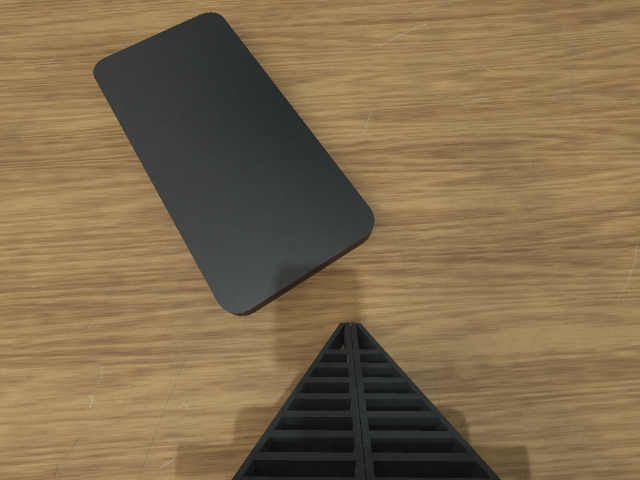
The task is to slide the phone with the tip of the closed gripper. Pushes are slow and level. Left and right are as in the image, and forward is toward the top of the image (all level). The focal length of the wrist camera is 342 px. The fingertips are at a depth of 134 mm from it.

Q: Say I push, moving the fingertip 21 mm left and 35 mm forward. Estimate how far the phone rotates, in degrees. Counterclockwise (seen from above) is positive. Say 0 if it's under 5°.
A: 0
